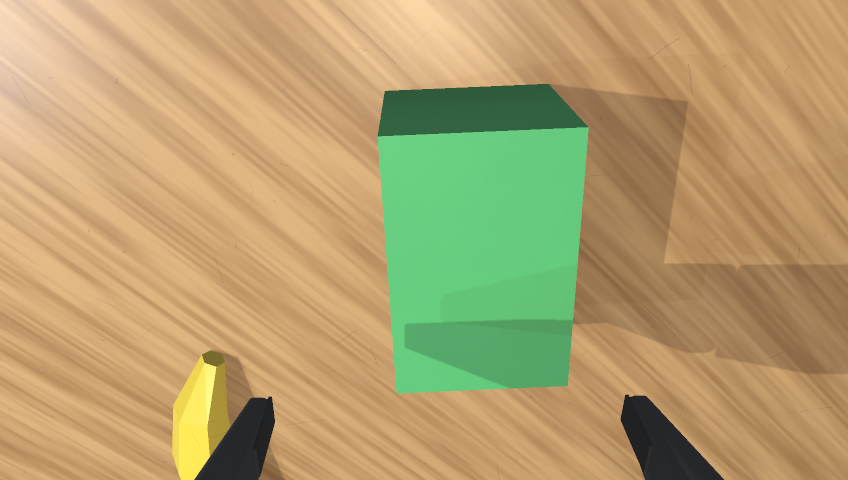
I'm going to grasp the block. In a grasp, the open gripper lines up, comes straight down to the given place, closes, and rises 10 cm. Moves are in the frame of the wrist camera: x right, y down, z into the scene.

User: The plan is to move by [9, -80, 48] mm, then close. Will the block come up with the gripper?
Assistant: Yes.

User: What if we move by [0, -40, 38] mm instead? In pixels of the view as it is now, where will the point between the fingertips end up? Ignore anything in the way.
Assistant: [444, 246]

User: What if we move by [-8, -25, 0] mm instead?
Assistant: [417, 306]

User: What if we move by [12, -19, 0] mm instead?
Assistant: [496, 330]

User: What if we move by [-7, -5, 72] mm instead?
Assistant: [421, 339]

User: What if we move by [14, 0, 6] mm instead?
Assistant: [502, 401]

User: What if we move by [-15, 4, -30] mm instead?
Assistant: [381, 468]

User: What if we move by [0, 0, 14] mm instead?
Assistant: [447, 394]
